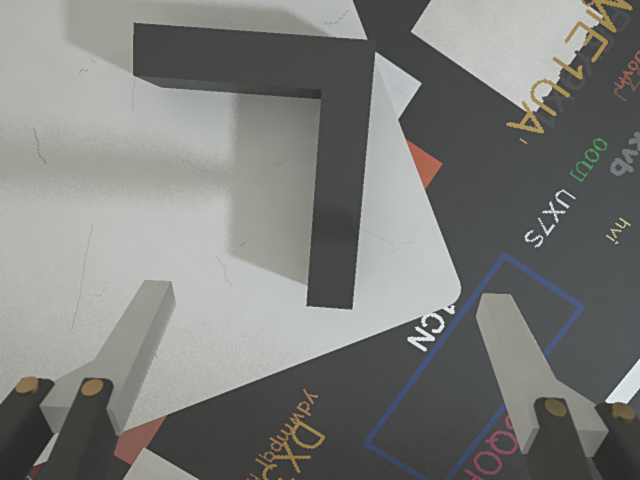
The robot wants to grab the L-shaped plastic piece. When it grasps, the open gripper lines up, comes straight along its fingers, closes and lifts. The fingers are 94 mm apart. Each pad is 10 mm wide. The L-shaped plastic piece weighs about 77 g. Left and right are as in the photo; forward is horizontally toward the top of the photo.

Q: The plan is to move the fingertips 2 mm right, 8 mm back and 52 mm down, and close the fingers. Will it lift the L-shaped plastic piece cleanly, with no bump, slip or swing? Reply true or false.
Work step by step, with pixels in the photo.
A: Open fingertips: [221, 276] and [445, 285]
Their height above the table: 12 mm
Way in: clear.
The fingers overlap it by 18 mm from their tips.
Width at the pads: 17 mm
Once gripped, the pads press on it head-on.
Weight: about 77 g
Center of mass: [297, 132]
The pads can hold that.
Answer: true

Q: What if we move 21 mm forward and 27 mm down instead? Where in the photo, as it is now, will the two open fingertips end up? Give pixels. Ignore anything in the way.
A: [195, 217] and [458, 226]

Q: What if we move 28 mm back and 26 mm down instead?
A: [200, 345] and [453, 356]
